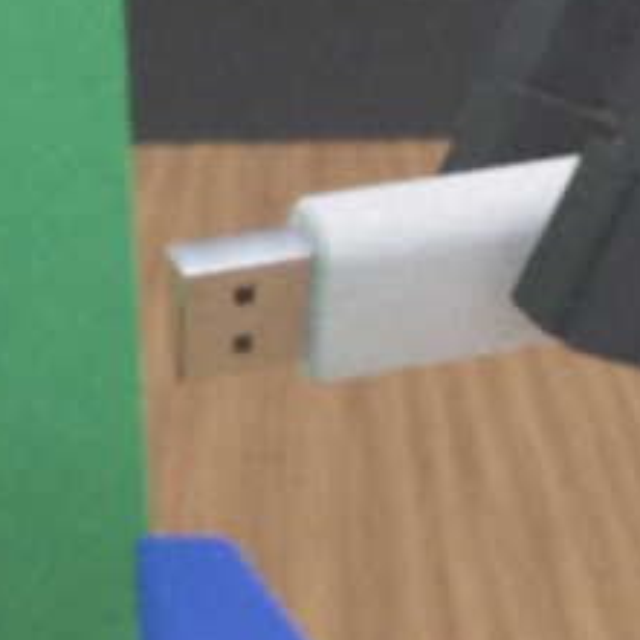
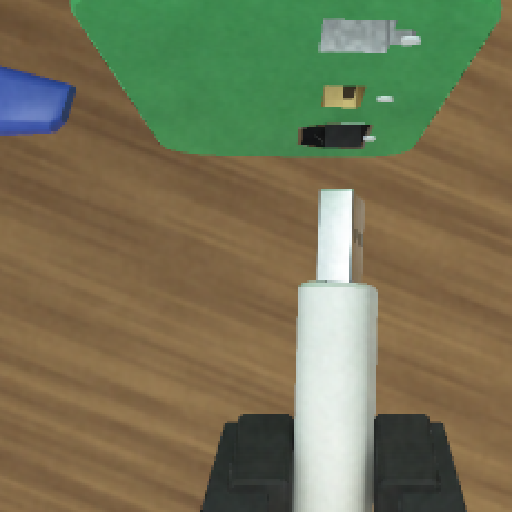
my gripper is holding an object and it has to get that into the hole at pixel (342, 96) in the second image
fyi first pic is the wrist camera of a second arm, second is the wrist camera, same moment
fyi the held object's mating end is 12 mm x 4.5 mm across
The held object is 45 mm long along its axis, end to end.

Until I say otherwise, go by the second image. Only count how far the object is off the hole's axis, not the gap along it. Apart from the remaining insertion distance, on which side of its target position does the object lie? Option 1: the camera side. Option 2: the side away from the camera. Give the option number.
2
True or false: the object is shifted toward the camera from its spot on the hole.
False
